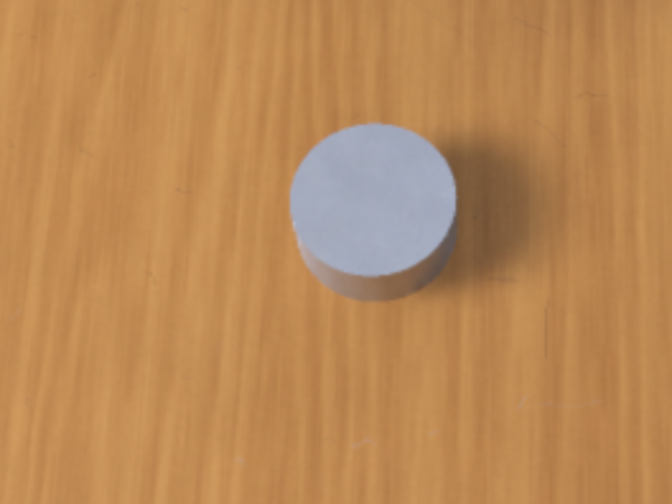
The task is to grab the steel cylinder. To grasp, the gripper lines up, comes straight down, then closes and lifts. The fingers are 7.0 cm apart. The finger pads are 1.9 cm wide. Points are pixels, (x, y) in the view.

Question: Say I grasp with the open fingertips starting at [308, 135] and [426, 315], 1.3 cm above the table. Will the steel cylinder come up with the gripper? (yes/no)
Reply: yes
